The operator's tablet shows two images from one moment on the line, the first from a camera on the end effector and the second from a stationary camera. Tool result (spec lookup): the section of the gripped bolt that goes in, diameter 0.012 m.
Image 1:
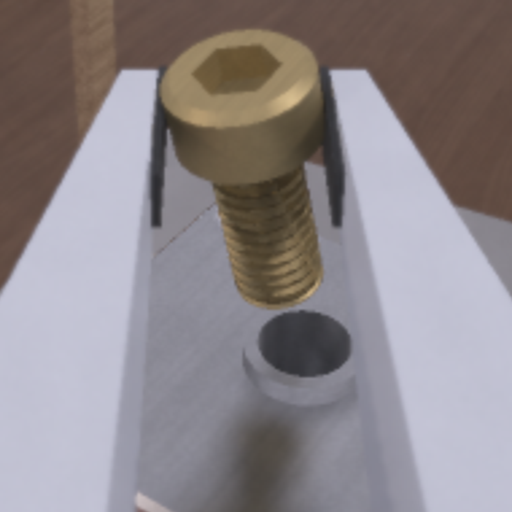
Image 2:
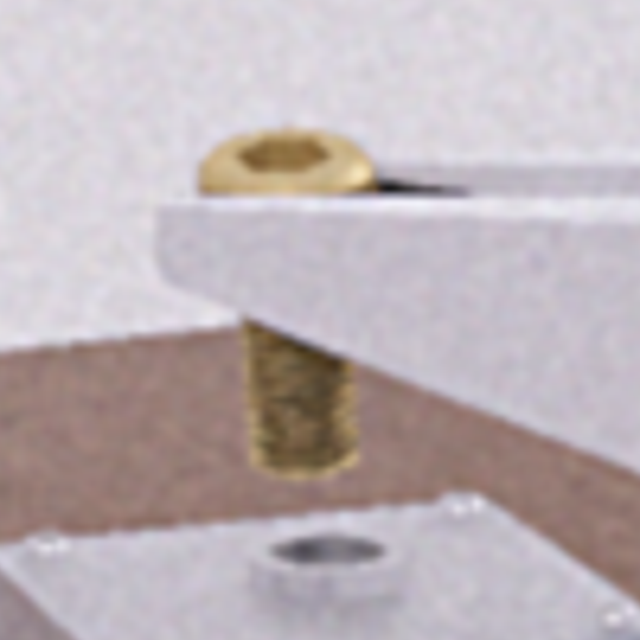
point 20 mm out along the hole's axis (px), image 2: (325,368)
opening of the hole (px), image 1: (304,342)
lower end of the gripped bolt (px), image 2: (304,457)
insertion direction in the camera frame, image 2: [-0.02, 0.92, 0.39]
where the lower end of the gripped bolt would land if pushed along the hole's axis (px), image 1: (277,342)
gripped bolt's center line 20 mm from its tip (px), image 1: (255,162)
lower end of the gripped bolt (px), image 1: (279,278)
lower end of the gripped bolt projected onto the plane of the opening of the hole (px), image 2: (306,558)
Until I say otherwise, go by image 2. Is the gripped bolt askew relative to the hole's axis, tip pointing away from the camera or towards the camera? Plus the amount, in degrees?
11° away
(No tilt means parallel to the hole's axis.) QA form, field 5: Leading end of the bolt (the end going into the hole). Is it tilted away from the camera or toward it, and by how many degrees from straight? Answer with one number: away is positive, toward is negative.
11°
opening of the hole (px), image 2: (328,551)
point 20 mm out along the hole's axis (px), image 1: (310,225)
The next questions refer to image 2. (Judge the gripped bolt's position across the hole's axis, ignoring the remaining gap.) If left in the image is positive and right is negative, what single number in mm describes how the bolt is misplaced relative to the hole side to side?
+2.3 mm
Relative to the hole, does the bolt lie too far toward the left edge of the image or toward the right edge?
It lies too far toward the left edge.
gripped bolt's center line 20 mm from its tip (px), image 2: (292,283)
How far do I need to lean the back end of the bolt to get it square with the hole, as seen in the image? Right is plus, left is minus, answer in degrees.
3°
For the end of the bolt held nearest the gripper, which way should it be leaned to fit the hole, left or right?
right
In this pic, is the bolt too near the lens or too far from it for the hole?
Too near
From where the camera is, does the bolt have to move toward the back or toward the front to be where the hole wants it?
back
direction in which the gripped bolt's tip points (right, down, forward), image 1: [0.17, 0.82, 0.55]
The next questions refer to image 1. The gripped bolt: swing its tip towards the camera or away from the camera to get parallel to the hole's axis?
towards
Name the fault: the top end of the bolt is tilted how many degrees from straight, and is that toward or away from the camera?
5 degrees toward the camera
